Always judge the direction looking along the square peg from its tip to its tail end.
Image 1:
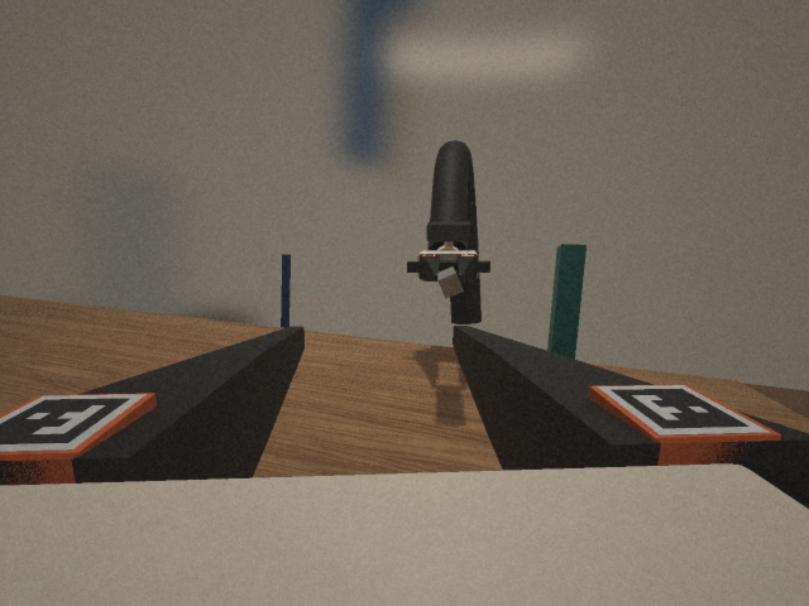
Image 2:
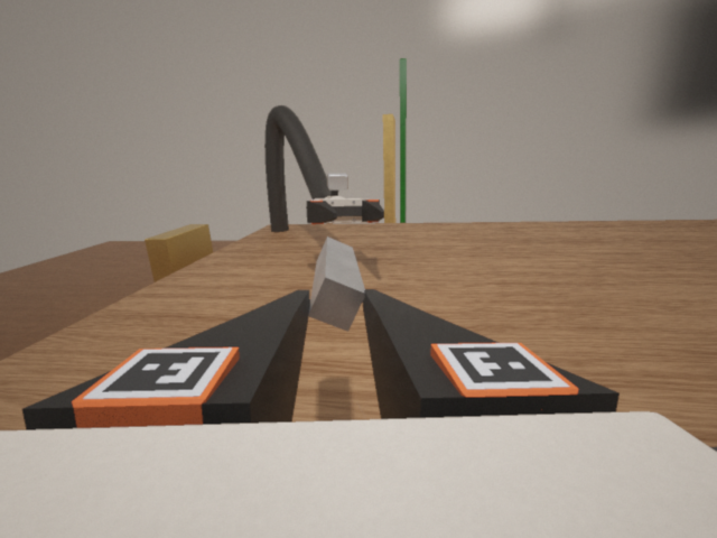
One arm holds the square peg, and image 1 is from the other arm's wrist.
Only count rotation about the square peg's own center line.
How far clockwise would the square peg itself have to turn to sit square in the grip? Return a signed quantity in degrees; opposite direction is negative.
24

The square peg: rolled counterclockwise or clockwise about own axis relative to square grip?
Counterclockwise
